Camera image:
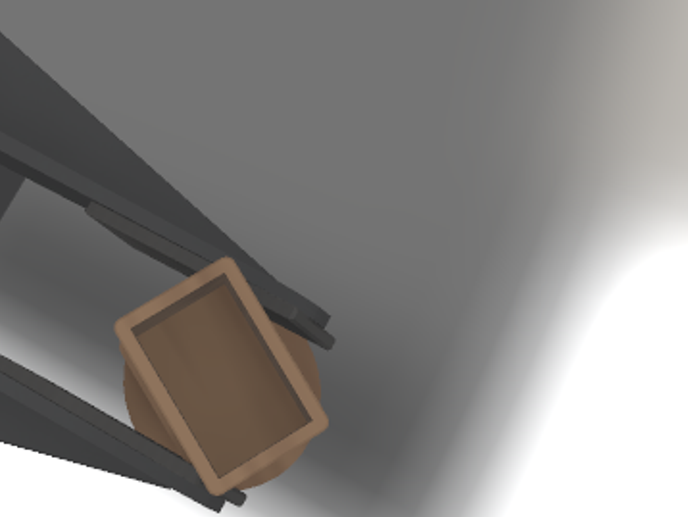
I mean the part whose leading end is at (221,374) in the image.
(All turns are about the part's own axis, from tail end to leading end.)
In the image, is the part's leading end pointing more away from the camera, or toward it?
toward
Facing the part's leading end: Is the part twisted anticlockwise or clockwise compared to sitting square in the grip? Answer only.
clockwise
